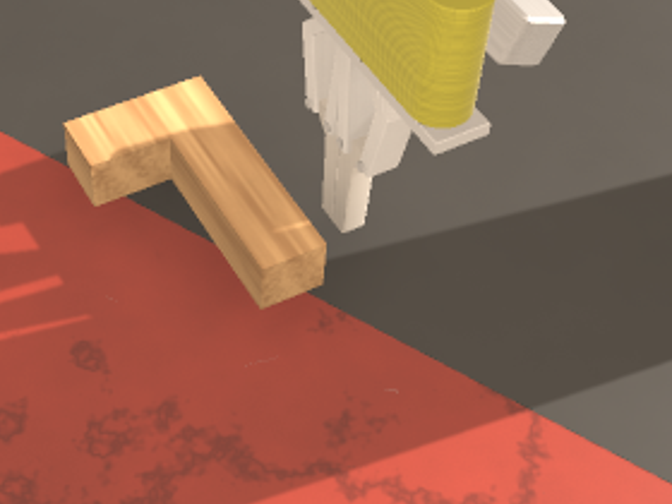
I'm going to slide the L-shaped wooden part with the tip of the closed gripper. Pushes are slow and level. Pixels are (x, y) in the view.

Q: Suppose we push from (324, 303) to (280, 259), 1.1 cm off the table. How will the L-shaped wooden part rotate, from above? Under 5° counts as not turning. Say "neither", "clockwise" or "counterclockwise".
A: neither
